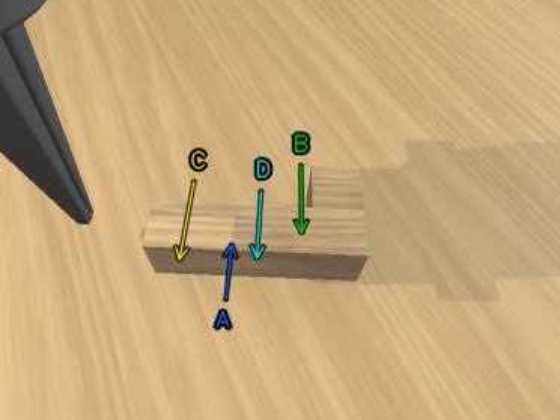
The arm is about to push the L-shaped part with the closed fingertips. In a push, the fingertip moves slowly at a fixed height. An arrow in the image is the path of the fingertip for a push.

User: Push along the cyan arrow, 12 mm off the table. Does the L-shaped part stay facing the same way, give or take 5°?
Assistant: No

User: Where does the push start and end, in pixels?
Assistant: From (261, 190) to (256, 258)
